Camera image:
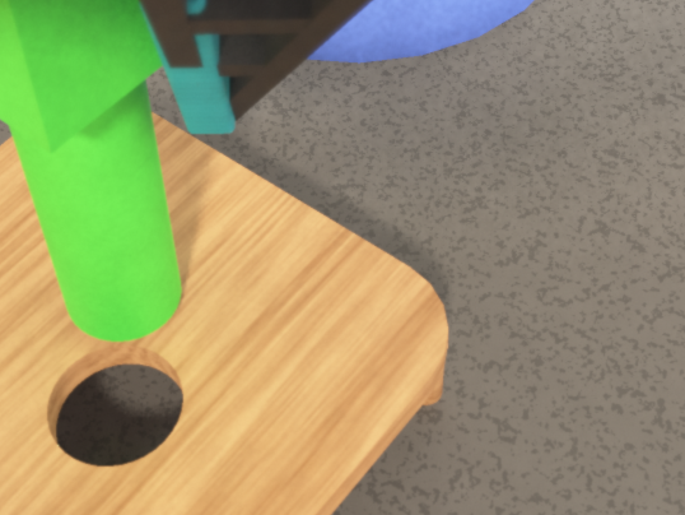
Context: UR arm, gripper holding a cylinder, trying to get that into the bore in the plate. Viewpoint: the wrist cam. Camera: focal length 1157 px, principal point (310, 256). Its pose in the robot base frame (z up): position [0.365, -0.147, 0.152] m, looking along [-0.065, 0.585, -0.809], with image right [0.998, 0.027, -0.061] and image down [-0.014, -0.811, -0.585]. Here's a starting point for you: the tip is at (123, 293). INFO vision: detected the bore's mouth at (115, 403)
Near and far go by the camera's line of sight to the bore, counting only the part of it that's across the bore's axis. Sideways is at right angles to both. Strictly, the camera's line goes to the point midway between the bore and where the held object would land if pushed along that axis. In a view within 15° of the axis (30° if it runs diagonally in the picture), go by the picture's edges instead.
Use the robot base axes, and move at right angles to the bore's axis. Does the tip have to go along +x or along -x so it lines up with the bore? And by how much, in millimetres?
+x, 0.5 mm
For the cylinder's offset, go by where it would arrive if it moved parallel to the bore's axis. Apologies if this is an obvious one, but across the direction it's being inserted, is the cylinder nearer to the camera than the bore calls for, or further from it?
further
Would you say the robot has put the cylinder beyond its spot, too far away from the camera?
Yes
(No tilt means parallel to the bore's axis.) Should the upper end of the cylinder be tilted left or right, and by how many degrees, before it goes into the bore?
Left, 3 degrees
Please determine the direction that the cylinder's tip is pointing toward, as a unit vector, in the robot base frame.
[-0.05, -0.02, -1.00]
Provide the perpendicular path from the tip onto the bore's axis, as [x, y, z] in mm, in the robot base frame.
[0.5, -16.1, 0.0]
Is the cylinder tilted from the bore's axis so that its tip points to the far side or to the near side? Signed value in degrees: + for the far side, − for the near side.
0
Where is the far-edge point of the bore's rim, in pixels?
(95, 350)
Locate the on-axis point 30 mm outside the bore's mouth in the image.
(61, 272)
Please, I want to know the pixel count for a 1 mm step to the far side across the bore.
6.5
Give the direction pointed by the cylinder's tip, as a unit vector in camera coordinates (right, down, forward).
[0.01, 0.60, 0.80]
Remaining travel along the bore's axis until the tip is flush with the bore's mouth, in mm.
2.0 mm
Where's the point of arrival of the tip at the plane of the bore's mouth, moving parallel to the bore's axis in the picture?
(126, 301)
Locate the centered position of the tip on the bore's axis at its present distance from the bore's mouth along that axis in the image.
(112, 396)
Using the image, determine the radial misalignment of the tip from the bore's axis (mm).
16.1 mm
